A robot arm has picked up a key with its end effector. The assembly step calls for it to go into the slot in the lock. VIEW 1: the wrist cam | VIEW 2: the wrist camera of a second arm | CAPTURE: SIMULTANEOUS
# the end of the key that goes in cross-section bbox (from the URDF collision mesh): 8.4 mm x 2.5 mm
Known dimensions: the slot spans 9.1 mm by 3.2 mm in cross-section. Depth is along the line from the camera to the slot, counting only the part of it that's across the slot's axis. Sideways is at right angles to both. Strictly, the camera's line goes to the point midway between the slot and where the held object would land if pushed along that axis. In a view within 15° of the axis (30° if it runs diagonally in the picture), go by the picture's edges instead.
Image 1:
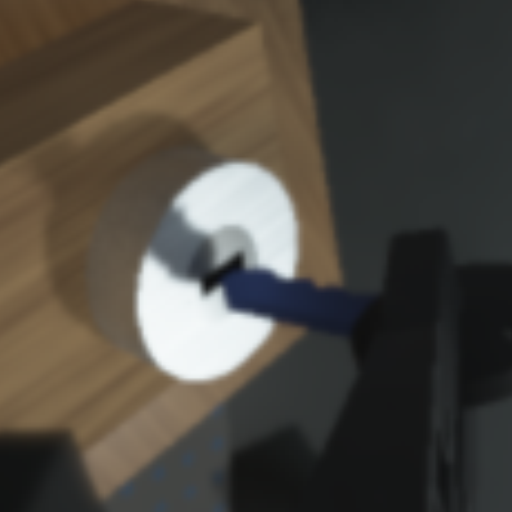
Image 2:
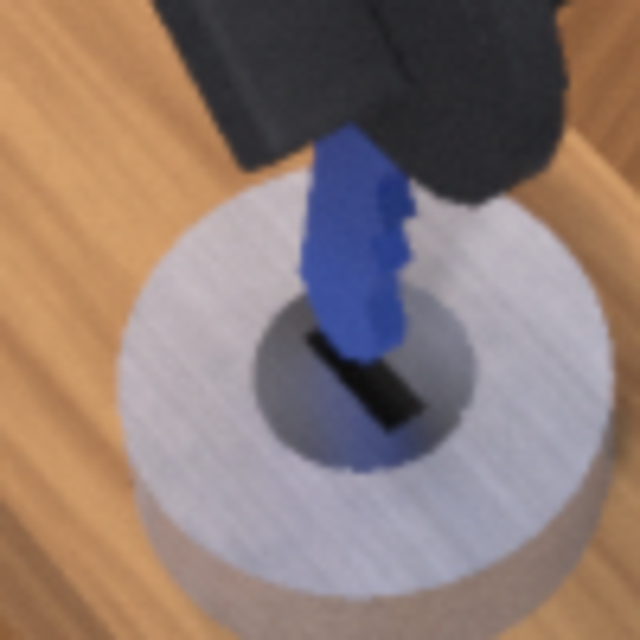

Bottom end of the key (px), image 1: (229, 283)
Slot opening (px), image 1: (222, 273)
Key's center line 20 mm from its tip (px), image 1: (344, 308)
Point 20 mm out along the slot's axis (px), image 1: (335, 315)
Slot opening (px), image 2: (364, 373)
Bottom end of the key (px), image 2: (349, 334)
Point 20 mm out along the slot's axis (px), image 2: (350, 213)
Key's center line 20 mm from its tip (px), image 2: (375, 158)
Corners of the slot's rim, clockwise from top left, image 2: (301, 338), (340, 311), (428, 408), (388, 436)
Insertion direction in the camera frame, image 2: [0.06, 0.53, 0.85]
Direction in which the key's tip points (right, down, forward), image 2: [-0.06, 0.57, 0.82]
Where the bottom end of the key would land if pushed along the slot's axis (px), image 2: (350, 355)
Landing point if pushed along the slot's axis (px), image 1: (215, 278)
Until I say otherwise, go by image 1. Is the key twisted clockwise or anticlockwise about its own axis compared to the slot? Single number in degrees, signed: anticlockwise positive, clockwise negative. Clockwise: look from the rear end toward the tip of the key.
-2
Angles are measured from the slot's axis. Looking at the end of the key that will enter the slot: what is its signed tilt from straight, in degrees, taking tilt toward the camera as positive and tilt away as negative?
-4°
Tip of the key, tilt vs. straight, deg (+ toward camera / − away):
-4°
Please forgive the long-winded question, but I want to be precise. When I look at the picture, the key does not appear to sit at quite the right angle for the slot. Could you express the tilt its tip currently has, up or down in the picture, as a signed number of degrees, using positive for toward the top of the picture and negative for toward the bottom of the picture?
-7°
